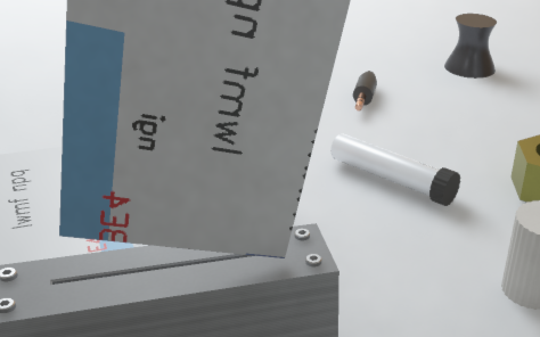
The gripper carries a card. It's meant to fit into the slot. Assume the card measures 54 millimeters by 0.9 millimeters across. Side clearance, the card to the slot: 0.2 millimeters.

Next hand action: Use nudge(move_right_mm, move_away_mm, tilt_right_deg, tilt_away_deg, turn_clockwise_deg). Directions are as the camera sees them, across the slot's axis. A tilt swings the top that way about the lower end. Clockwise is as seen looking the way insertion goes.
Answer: nudge(-4.1, 4.3, -14, 1, -3)
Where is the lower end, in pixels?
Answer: [178, 247]
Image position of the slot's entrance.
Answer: [164, 266]
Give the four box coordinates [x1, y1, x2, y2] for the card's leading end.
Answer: [65, 235, 279, 258]
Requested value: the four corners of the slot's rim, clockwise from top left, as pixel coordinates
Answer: [56, 280], [264, 250], [265, 253], [56, 283]
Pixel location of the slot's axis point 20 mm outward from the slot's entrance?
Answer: [152, 198]
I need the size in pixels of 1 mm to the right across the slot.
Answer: 4.0
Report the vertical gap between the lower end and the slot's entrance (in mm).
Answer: 8.1
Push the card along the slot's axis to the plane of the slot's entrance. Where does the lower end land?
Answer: [182, 273]
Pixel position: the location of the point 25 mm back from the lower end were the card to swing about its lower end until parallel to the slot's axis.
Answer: [163, 155]
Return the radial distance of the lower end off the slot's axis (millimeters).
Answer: 5.9
